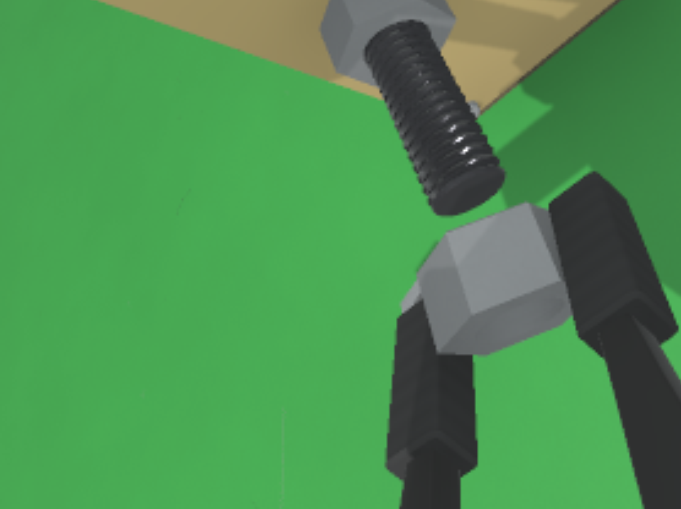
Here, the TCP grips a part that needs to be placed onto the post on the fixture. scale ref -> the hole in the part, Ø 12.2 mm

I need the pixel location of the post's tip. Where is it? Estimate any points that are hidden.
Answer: (470, 194)
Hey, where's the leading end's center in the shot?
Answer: (492, 243)
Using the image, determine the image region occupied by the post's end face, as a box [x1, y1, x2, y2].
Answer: [433, 170, 506, 218]
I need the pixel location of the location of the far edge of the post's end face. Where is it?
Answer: (477, 208)
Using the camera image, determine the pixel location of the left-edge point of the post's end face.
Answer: (434, 214)
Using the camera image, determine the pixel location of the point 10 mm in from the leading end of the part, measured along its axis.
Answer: (520, 319)
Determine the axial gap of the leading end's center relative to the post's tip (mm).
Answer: 6.6
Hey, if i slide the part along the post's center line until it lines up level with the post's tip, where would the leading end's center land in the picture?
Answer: (471, 200)
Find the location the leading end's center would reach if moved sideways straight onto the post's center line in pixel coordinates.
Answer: (491, 237)
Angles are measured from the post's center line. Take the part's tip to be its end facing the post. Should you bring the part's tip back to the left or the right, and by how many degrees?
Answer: The left, 6°
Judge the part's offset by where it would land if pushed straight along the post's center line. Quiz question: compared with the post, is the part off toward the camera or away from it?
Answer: Away from it
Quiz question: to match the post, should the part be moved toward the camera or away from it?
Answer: Toward it
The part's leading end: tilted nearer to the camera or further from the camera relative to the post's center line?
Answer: further
